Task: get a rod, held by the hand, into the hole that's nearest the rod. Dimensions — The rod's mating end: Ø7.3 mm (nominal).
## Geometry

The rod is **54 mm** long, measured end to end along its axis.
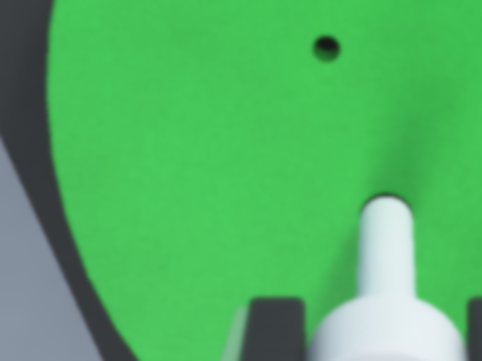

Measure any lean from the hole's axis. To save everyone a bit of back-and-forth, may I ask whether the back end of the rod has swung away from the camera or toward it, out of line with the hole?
Away
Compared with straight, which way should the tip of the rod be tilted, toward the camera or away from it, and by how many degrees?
Away from the camera, 2°
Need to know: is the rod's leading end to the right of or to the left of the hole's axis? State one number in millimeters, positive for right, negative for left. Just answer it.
0.0
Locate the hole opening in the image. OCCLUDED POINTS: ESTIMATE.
(386, 218)
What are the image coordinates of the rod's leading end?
(386, 222)
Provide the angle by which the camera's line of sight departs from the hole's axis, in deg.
21 deg
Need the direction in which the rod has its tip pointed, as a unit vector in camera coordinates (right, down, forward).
[0.00, -0.46, 0.89]
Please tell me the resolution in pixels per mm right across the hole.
7.2
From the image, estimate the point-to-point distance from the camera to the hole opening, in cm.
20.5 cm
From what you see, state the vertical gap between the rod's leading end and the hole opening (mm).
1.4 mm
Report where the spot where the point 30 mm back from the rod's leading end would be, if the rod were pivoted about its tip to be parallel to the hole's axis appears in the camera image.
(386, 313)
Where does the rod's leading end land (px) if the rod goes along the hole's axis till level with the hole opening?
(386, 218)
